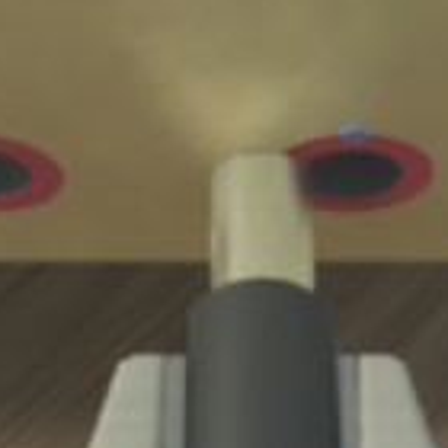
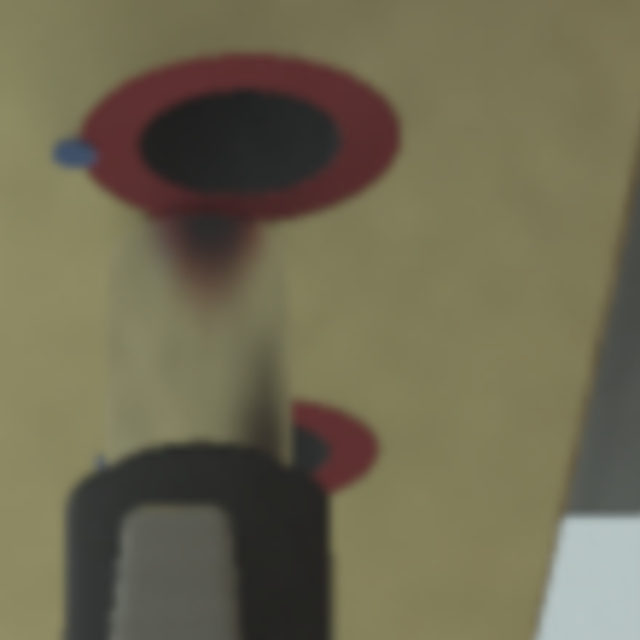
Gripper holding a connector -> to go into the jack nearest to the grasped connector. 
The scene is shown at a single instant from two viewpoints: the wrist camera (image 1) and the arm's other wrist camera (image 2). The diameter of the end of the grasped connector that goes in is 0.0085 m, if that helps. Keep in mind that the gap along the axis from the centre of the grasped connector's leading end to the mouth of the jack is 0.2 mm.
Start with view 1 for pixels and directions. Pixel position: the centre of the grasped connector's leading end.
(262,165)

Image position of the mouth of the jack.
(350,174)

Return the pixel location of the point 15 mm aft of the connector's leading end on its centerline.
(262,324)

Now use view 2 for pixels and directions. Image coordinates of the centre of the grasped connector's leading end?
(198,236)

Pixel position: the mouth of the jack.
(239,143)

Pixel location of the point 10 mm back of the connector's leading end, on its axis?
(198,426)

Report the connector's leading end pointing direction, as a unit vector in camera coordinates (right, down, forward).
[0.00, -0.89, 0.46]

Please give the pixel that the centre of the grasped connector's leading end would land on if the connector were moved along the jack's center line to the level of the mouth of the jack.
(197,232)

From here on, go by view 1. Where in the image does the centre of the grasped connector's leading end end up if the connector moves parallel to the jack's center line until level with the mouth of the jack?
(262,163)

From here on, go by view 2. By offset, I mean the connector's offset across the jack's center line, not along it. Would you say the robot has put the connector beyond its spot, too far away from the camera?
Yes

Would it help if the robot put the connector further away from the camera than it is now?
No

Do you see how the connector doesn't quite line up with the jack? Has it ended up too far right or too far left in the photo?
It's ended up too far left.

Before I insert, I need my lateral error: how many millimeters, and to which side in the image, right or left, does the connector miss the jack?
2.0 mm, left

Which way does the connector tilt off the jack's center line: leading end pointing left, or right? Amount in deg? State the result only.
1° right
